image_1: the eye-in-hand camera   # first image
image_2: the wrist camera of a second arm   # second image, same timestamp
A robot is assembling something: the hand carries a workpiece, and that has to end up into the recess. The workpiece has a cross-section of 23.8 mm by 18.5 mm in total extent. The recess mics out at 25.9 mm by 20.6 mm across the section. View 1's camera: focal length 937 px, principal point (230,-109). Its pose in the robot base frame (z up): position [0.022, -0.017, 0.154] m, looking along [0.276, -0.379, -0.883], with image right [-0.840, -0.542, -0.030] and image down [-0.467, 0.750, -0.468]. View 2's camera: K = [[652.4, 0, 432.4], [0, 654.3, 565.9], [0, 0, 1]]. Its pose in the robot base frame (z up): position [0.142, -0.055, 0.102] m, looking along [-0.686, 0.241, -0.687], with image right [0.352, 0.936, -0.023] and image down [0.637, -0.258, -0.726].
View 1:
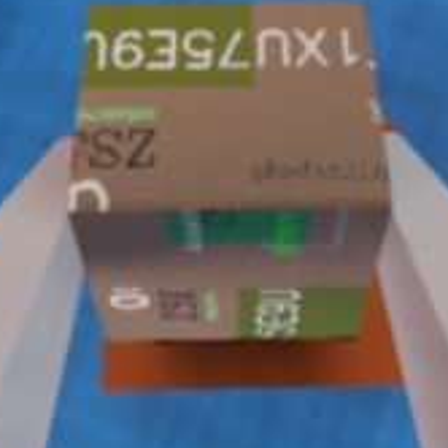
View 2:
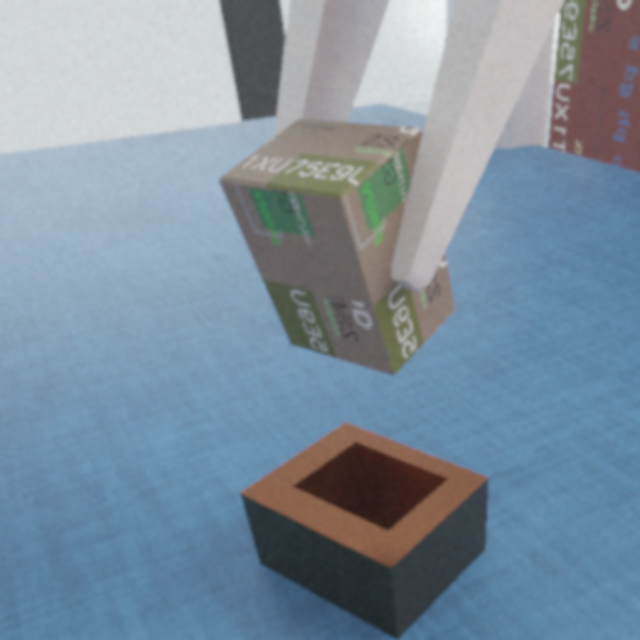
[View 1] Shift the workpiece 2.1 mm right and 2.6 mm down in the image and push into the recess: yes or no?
No. That move goes the wrong way. Tilt the workpiece's rear end 15° down in the image, pivoting on its bottom. Move the workpiece 2.1 mm right and 2.6 mm up in the image. Then slide it straight in.
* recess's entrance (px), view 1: (253,256)
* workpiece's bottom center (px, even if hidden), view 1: (230,243)
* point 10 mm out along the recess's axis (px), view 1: (252,246)
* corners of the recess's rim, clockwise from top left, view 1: (158,179), (344,175), (355,340), (154,344)
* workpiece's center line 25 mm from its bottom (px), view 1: (228,120)
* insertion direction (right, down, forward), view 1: [0.03, 0.47, 0.88]
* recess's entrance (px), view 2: (370,482)
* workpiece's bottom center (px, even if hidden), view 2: (372,329)
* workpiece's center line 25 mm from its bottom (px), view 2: (326,183)
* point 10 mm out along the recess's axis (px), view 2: (366,441)
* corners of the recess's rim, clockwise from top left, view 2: (291,486), (355,441), (448,478), (388,531)
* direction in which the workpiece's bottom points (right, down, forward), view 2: [0.20, 0.57, 0.80]
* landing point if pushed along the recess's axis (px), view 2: (385,479)
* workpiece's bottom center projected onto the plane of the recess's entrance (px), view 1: (237,277)
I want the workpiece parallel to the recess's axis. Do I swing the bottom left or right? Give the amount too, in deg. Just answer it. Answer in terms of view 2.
left, 11°
